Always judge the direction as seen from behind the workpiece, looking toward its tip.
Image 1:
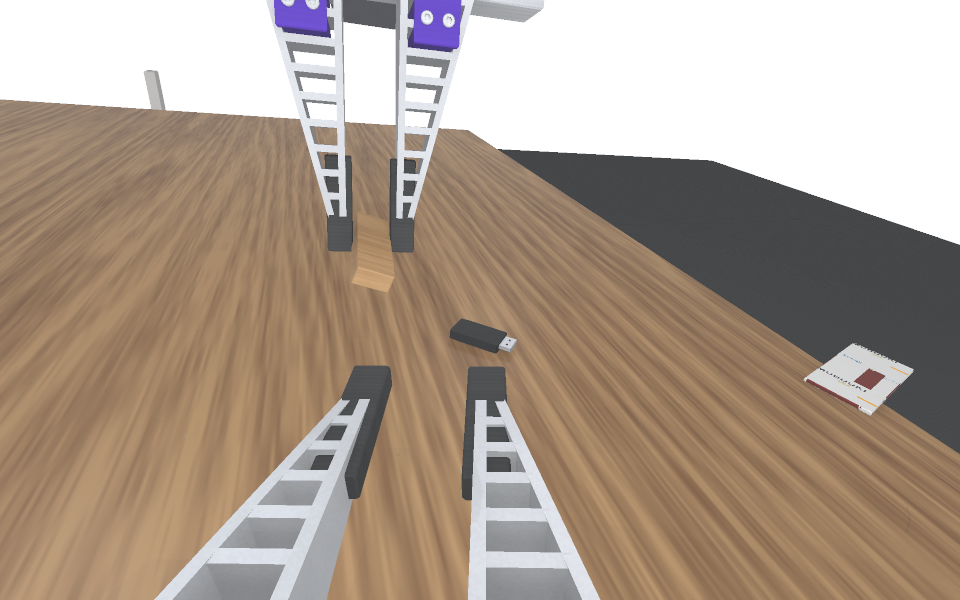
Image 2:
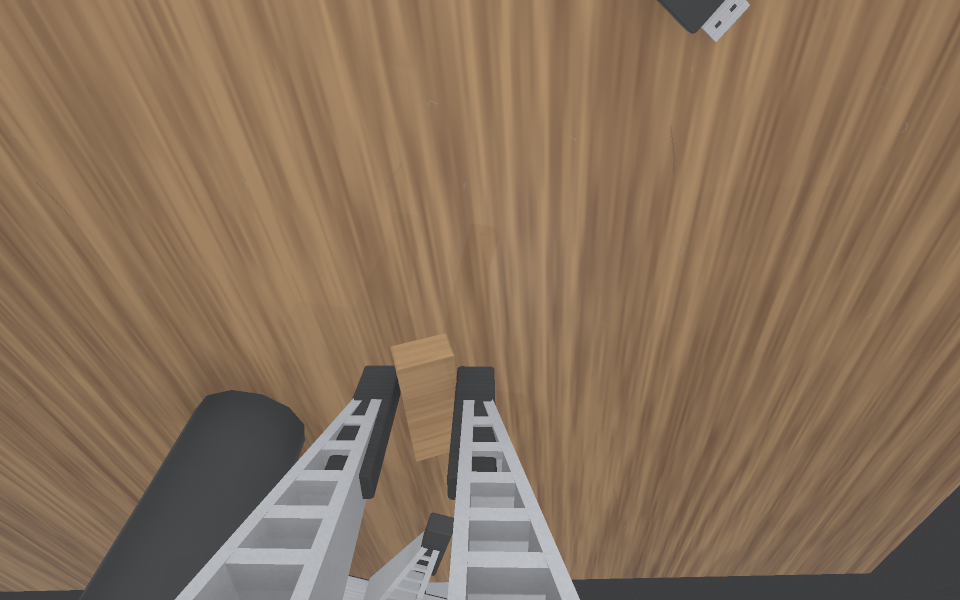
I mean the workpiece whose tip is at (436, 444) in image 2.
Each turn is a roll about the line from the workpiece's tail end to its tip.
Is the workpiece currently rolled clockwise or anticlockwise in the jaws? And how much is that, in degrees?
anticlockwise, 19°
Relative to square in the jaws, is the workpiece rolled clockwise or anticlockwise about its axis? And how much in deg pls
anticlockwise, 19°
